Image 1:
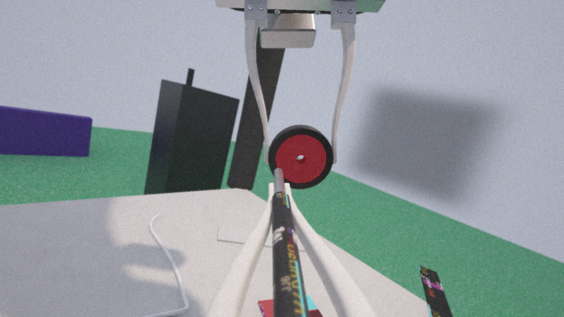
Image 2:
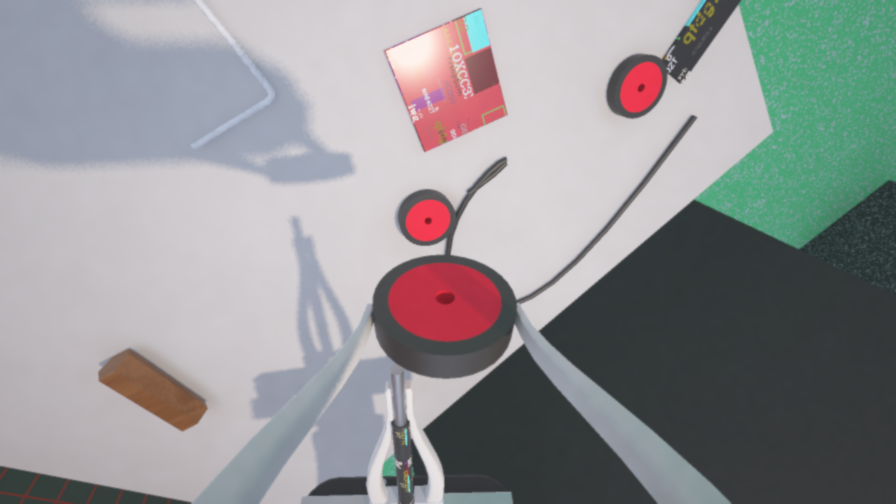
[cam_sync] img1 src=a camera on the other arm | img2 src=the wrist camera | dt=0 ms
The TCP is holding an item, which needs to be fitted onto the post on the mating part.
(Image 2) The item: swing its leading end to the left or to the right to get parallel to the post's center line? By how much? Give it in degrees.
right, 1 degree
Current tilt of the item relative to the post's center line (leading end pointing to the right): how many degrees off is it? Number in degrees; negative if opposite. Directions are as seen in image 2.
-1
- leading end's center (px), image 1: [301, 159]
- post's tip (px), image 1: [278, 172]
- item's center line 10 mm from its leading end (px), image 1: [299, 155]
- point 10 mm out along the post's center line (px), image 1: [277, 166]
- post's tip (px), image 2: [396, 369]
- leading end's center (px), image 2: [443, 321]
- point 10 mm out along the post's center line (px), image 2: [395, 352]
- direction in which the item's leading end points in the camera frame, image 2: [-0.04, 0.80, 0.59]
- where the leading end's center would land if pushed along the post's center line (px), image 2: [441, 368]
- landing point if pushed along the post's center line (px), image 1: [306, 172]
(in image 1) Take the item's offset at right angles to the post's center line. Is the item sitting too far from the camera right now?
Yes
